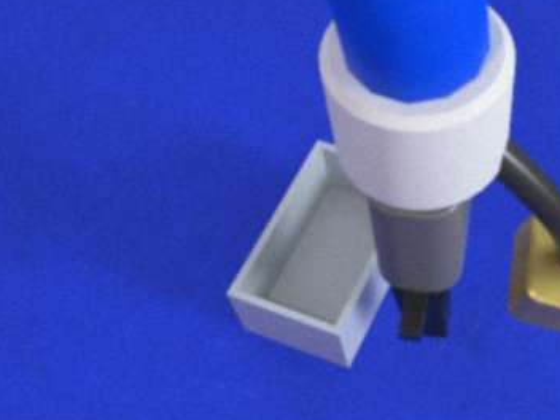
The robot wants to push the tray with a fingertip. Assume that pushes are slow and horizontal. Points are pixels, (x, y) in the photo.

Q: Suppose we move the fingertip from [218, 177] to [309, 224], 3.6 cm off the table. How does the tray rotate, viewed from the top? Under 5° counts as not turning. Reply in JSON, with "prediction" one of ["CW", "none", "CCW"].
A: {"prediction": "none"}
